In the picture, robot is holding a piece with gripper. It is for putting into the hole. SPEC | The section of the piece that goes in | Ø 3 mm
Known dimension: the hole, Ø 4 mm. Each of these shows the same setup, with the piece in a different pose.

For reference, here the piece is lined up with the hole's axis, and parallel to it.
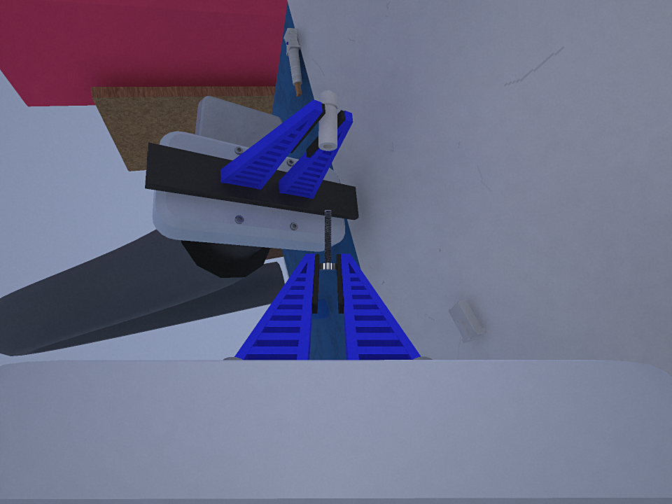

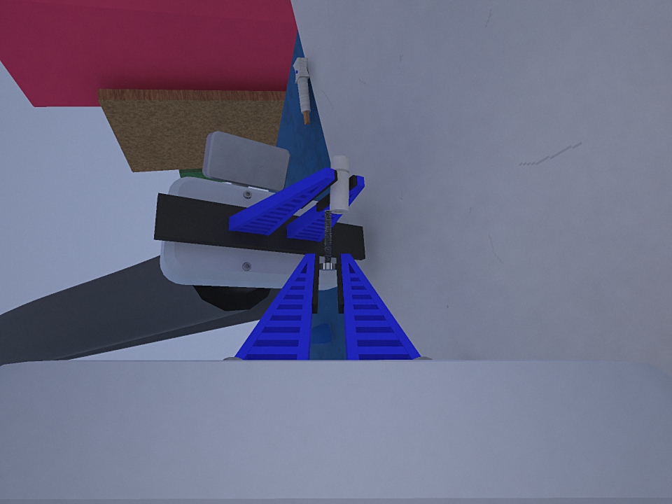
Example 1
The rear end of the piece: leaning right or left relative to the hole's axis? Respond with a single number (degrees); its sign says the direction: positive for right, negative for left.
1
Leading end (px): (327, 210)
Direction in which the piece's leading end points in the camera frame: [0.00, -0.99, 0.14]

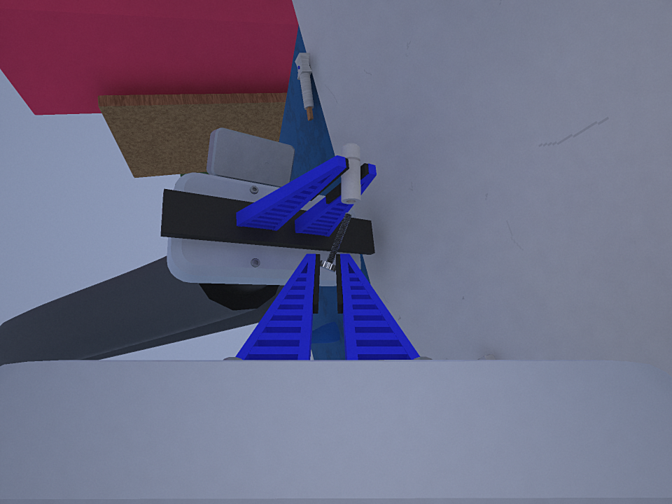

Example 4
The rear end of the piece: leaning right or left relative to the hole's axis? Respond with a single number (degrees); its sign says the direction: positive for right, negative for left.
-21
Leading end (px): (348, 213)
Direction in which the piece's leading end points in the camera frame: [0.37, -0.92, 0.13]

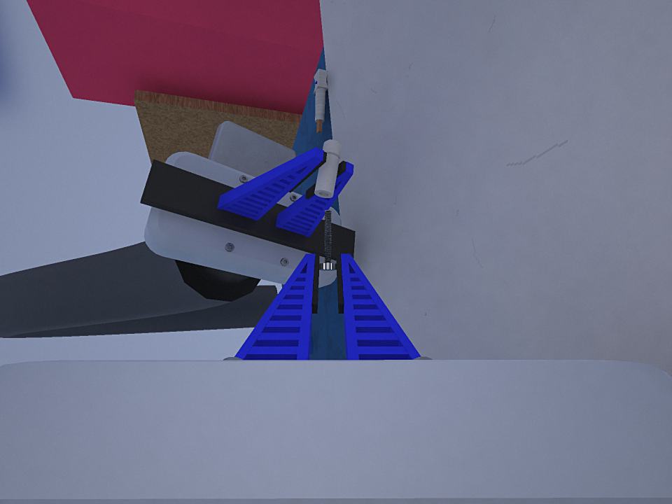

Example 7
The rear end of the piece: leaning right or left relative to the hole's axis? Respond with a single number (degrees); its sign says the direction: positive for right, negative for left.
10
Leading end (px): (327, 210)
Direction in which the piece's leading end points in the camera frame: [0.00, -0.99, 0.14]

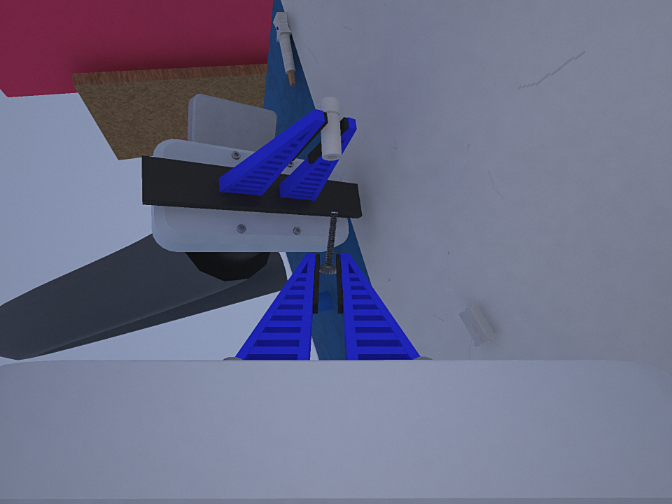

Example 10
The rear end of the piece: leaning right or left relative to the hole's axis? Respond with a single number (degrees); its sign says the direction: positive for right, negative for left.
-9
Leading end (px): (334, 211)
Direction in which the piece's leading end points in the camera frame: [0.11, -0.98, -0.18]

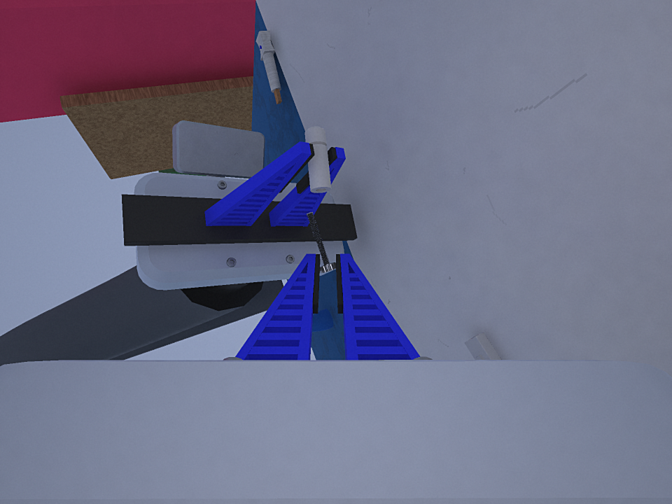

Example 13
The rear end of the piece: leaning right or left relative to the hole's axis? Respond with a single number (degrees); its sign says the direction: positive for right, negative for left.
13
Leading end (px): (309, 213)
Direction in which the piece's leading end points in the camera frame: [-0.32, -0.95, -0.03]

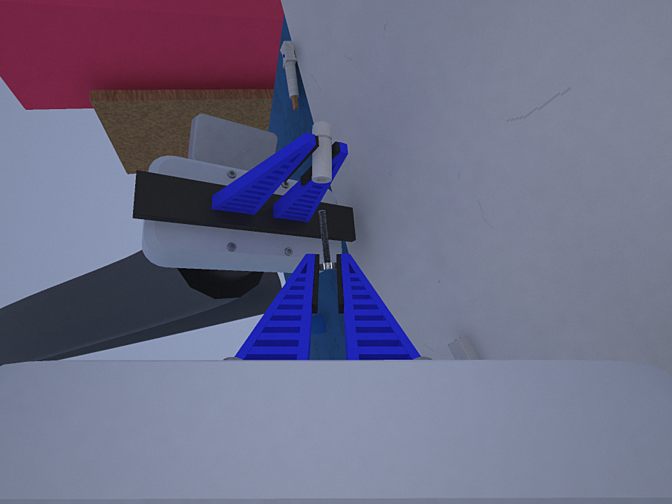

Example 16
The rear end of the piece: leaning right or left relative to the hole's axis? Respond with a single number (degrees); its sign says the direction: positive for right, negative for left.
6
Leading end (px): (321, 211)
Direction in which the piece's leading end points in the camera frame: [-0.11, -0.98, 0.14]

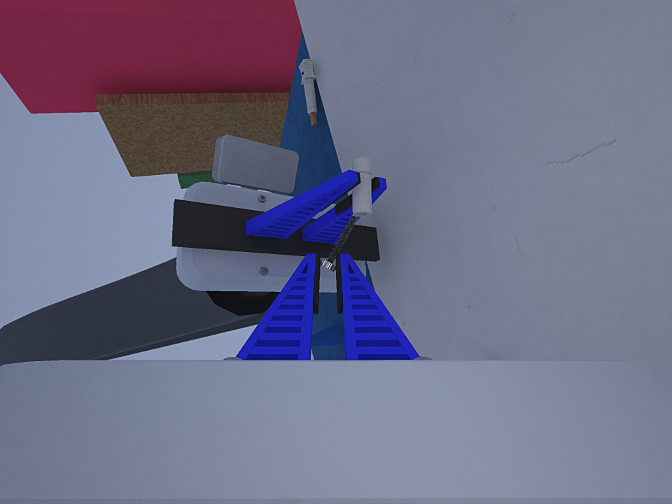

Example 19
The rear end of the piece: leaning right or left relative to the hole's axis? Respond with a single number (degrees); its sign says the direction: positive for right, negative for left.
-29
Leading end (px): (354, 216)
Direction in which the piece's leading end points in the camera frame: [0.48, -0.87, 0.12]
